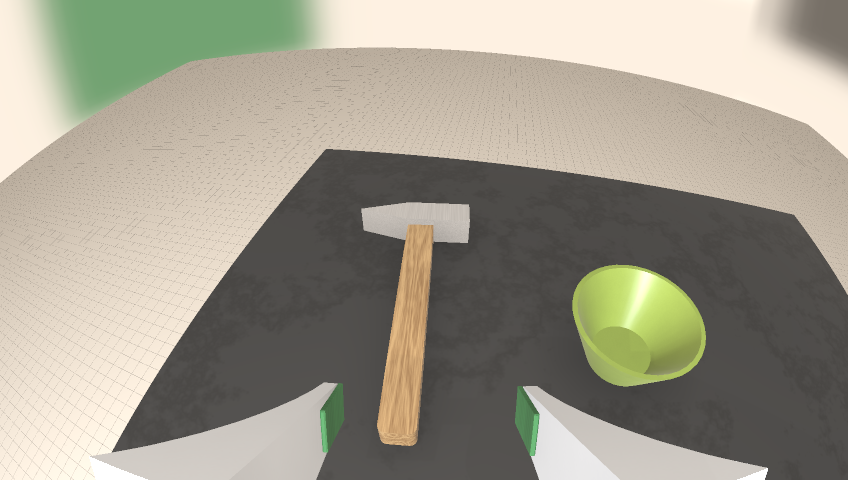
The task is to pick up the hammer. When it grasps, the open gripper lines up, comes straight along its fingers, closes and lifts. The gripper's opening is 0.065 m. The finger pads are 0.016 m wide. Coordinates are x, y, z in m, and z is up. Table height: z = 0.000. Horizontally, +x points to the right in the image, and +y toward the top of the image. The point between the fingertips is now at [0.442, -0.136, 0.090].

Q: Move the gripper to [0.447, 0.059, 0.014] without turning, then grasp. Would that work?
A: Yes.
